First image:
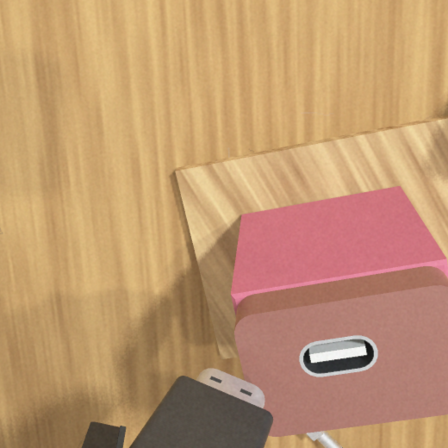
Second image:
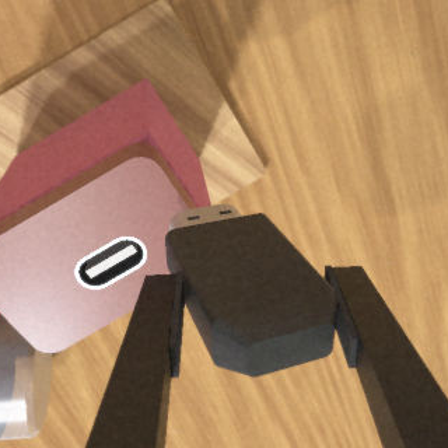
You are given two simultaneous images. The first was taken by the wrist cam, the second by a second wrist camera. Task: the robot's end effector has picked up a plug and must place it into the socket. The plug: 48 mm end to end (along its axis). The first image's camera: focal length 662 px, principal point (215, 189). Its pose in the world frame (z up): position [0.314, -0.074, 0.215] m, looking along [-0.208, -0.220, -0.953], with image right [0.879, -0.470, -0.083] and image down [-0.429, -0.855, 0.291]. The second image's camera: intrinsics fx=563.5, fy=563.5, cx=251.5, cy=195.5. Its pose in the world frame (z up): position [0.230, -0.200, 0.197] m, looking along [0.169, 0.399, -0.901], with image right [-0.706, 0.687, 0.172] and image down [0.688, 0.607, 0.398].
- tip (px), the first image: (231, 390)
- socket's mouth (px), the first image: (338, 356)
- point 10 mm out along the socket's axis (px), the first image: (342, 379)
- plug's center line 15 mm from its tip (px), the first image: (213, 424)
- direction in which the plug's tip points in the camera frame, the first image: [0.27, -0.20, 0.94]
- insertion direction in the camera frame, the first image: [0.08, -0.29, 0.95]
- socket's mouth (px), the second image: (111, 263)
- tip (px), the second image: (204, 221)
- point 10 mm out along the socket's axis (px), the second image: (108, 285)
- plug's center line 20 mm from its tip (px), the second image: (233, 264)
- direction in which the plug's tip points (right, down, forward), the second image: [-0.37, -0.40, 0.84]
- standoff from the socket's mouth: 7.1 mm
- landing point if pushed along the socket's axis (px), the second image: (201, 208)
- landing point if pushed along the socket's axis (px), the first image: (232, 373)
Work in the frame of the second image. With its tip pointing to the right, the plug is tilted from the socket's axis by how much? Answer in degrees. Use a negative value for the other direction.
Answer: -12
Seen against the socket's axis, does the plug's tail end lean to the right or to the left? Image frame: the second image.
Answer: right
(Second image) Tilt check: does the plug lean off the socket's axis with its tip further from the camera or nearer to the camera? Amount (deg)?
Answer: 1° nearer
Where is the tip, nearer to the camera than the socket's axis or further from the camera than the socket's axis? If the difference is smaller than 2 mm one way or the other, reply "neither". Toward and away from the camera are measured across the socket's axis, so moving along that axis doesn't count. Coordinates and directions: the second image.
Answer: nearer
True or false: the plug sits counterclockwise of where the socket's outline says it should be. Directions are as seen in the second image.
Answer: False.
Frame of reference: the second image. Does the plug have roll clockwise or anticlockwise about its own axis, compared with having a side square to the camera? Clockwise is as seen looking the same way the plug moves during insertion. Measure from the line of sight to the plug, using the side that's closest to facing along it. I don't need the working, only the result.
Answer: clockwise
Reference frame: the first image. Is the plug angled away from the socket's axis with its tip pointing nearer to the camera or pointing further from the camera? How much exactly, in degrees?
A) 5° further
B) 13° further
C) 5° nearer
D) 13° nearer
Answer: A
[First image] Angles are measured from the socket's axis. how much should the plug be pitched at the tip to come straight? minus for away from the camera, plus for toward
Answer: +5°
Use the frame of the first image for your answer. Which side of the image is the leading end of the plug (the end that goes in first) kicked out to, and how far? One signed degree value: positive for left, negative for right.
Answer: -11°
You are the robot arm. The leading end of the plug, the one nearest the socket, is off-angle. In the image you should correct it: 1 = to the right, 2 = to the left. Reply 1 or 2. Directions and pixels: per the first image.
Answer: 2
